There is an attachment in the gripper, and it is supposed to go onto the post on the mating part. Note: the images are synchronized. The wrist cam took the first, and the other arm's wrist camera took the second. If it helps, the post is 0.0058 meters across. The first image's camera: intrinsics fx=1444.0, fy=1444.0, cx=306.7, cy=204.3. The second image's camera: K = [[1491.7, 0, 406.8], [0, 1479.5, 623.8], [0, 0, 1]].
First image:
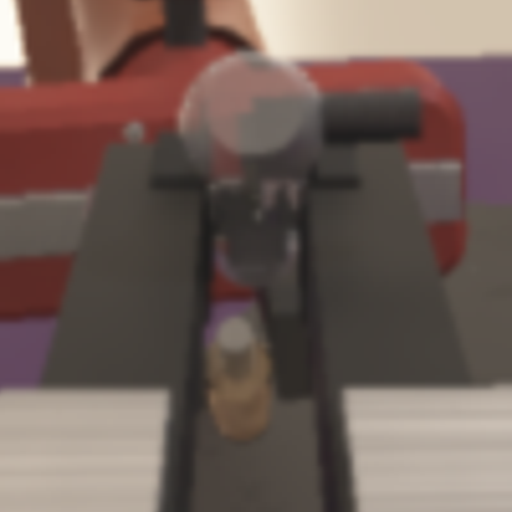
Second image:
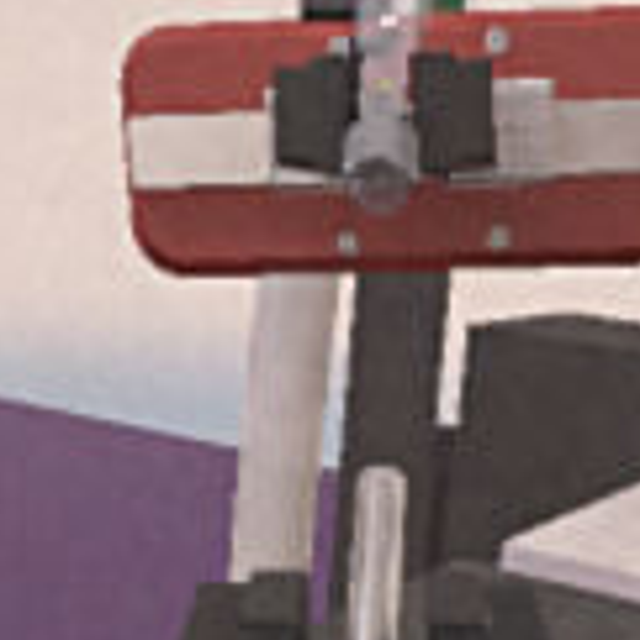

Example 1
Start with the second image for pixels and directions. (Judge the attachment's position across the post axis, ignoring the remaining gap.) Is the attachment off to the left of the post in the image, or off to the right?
It's off to the left.

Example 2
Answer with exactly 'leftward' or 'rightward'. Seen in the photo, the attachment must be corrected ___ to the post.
rightward
